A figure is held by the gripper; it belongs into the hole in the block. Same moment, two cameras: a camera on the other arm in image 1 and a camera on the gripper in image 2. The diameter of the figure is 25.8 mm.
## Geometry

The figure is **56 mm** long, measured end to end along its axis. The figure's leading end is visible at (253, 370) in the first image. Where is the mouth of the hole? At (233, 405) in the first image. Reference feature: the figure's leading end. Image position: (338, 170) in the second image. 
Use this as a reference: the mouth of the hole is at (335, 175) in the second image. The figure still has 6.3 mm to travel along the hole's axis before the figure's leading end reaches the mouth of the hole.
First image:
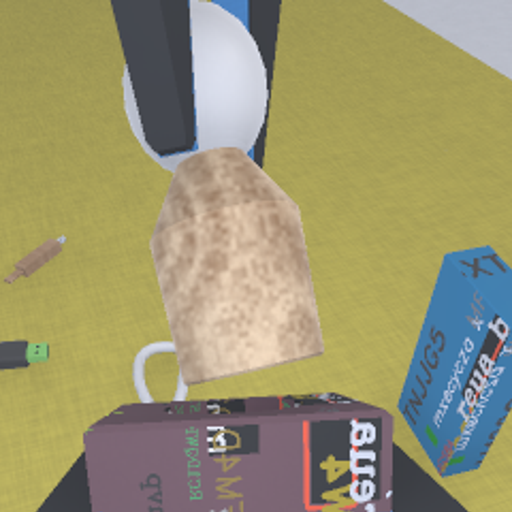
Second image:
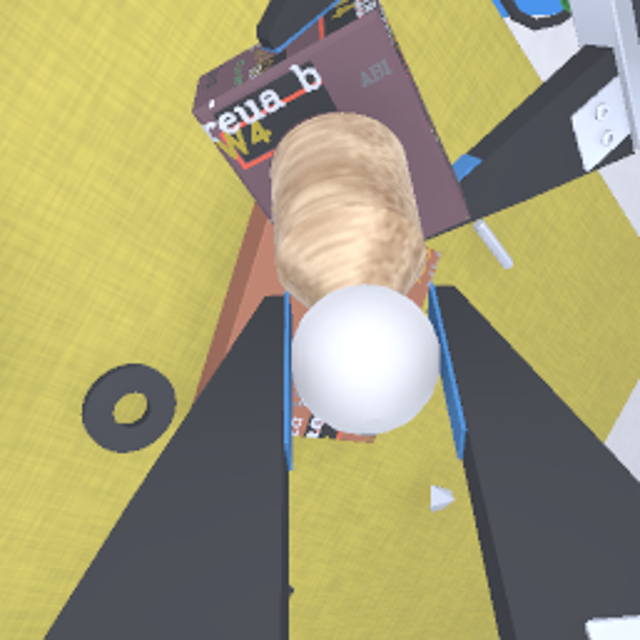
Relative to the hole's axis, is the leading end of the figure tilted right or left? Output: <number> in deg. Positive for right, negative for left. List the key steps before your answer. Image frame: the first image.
Leading end at (253, 370)
30 mm back along its center line: (215, 190)
If it were straight, that would be at (246, 184)
The difference has a component of 30.9 px left
At about 6.01 px/mm, that's 30.9 / 6.01 = 5.1 mm
Its back end leans asin(5.1 / 30) = 10° that way, so its leading end points right
Answer: 10
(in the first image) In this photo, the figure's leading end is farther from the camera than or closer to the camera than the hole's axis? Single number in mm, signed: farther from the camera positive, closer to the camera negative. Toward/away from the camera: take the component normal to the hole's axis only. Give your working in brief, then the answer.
The first image: leading end at (253, 370), hole at (233, 405)
The second image: leading end at (338, 170), hole at (335, 175)
Let g be the gap along the axis, d the offset away from the first image's camera, and s the offset to the right in the first image
s ≈ 3.9 mm
In the first image it looks 6.0 mm out along the axis: 1.0 g + 0.09 d = 6.0
In the second image it looks 0.7 mm across the axis (right is positive): -0.94 d - 0.35 s = 0.7
Solving: g = 6.2 mm, d = -2.2 mm
Answer: -2.2
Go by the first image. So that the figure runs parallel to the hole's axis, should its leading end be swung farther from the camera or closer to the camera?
Farther
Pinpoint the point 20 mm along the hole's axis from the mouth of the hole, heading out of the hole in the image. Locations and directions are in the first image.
(228, 291)
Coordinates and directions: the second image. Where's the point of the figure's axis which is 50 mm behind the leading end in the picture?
(369, 391)
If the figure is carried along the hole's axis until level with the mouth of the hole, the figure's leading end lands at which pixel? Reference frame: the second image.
(337, 154)
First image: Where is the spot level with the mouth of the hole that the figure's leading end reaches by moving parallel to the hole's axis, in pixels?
(255, 405)
